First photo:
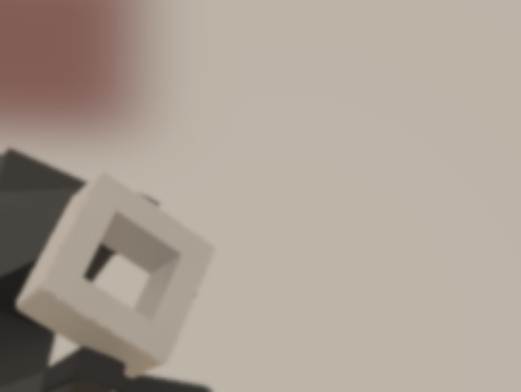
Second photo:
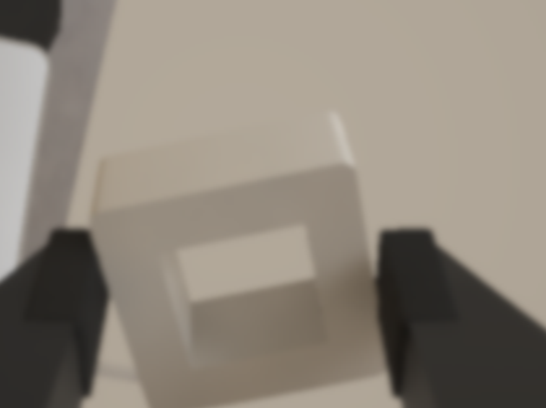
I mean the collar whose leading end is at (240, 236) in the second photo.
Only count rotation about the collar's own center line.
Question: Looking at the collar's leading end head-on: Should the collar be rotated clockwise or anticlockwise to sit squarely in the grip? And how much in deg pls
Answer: Anticlockwise, 12 degrees

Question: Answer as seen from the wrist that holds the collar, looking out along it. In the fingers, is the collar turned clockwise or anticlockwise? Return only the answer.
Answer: Anticlockwise

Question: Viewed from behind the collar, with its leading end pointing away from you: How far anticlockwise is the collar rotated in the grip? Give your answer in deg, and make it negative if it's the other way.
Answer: 12
